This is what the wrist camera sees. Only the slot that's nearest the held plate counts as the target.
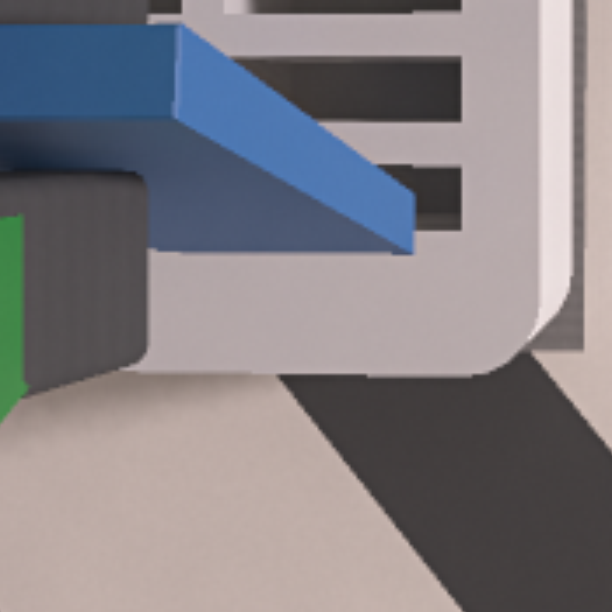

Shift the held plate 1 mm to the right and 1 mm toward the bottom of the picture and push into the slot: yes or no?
No. That move goes the wrong way. Tilt the held plate's back end 9° toward the bottom of the picture, pivoting on its leading end. Shift the held plate 1 mm to the right and 1 mm toward the top of the picture. Then push it straight in.
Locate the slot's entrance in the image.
(342, 197)
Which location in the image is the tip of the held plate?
(288, 224)
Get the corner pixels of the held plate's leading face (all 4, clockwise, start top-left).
(165, 193), (415, 195), (414, 254), (163, 252)
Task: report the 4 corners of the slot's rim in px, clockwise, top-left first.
(224, 164), (462, 165), (462, 231), (224, 229)
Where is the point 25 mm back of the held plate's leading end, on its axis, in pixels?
(206, 183)
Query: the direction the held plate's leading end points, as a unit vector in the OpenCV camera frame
[0.13, 0.16, 0.98]
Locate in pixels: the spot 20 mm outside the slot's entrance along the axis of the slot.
(292, 209)
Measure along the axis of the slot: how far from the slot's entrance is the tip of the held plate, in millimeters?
Hard to tell when looking along the axis: roughly 8 to 28 mm. A look from the side would settle it.
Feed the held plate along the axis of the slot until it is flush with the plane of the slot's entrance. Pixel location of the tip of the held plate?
(336, 211)
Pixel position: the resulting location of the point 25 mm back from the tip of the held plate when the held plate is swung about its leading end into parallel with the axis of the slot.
(206, 245)
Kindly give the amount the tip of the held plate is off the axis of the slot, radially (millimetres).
1
